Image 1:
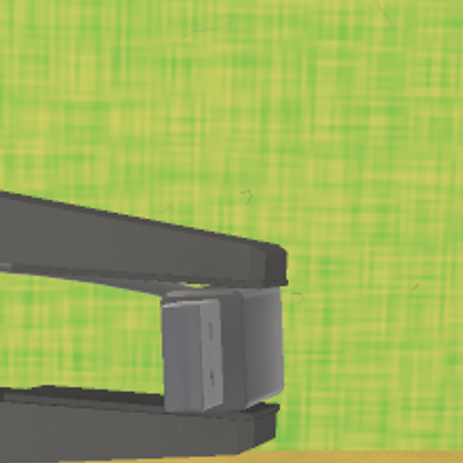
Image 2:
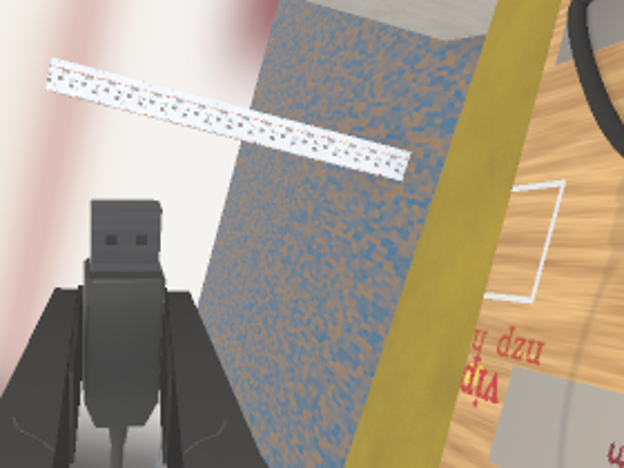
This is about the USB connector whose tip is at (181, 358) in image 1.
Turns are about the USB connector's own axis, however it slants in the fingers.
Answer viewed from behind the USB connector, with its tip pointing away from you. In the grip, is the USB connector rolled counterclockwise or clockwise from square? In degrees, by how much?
6° clockwise

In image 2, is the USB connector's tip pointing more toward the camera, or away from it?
toward

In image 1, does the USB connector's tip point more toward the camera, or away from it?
toward

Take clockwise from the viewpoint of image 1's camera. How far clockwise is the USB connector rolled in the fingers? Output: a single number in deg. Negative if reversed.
-6
